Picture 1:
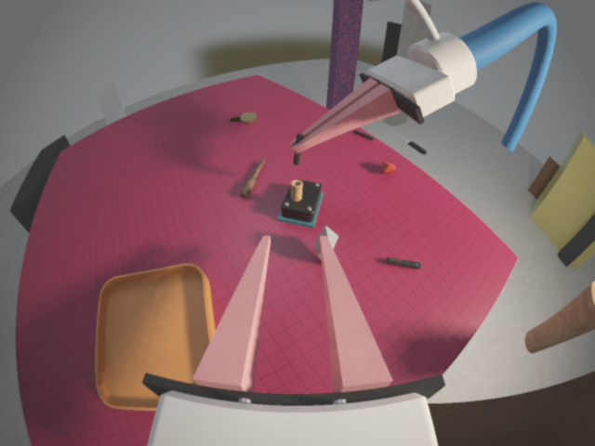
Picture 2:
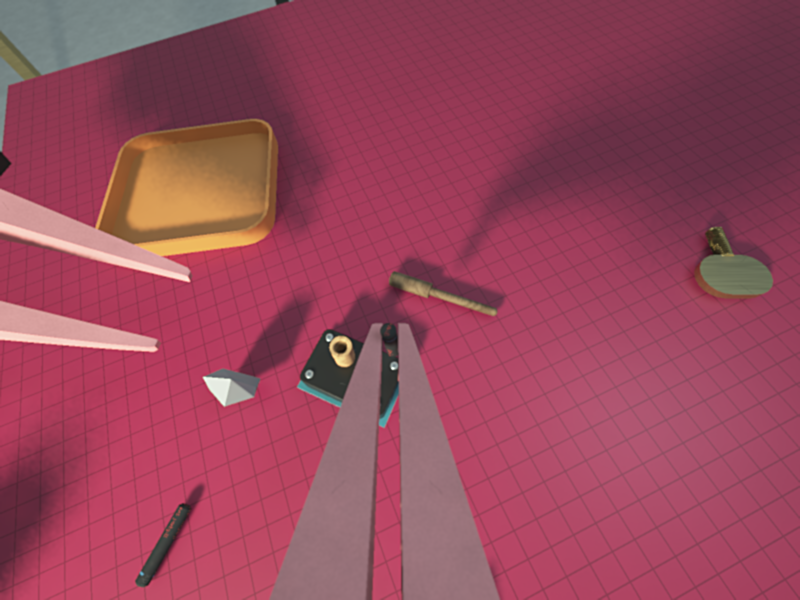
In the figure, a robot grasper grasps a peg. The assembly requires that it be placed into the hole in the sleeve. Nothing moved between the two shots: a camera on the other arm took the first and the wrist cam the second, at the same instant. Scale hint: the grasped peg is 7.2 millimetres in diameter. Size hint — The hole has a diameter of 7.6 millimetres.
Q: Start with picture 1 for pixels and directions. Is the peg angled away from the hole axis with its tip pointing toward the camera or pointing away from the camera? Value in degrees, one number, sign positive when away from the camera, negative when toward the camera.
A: 3

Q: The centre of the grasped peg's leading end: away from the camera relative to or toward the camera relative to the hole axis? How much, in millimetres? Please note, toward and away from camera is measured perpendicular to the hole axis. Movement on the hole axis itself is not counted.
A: Away, 29.2 mm

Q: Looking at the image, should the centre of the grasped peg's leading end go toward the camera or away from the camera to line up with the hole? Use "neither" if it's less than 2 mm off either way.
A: Toward

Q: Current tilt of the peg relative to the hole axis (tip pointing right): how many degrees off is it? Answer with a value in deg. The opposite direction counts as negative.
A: -5

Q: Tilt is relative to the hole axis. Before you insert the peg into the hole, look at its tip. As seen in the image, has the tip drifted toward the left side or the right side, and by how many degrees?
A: The left side, 5 degrees
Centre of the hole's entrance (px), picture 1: [296, 183]
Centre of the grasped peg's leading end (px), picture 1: [296, 164]
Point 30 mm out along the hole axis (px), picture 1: [297, 158]
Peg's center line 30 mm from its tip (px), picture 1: [299, 141]
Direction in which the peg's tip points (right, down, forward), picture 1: [-0.11, 0.65, 0.75]
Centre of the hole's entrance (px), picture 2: [340, 346]
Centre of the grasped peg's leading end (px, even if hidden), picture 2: [393, 350]
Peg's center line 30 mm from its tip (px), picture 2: [389, 335]
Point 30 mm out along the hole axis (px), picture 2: [332, 327]
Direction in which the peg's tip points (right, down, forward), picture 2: [0.06, 0.35, 0.94]
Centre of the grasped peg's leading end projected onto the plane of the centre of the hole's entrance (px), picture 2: [393, 353]
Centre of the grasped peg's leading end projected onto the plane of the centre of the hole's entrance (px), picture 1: [296, 167]
